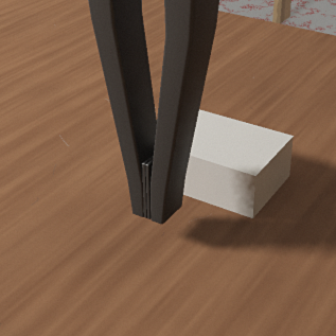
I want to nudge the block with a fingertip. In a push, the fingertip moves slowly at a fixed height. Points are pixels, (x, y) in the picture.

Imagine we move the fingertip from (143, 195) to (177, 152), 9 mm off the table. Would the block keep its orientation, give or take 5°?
No.
